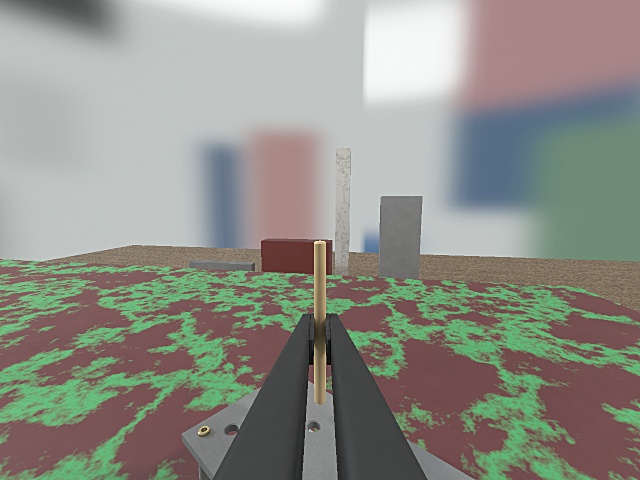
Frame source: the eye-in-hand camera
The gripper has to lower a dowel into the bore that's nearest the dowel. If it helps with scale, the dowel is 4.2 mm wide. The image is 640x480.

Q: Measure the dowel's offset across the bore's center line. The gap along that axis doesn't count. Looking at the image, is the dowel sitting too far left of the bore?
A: No
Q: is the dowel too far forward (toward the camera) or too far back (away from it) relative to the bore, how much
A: too far back, 3.4 mm
